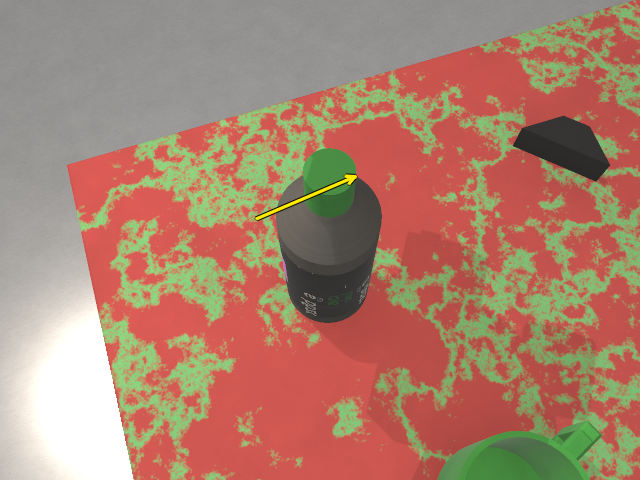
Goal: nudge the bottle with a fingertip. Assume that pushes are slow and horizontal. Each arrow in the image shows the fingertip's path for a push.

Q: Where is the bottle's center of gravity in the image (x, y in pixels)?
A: (328, 248)

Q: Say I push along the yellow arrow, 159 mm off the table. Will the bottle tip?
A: Yes
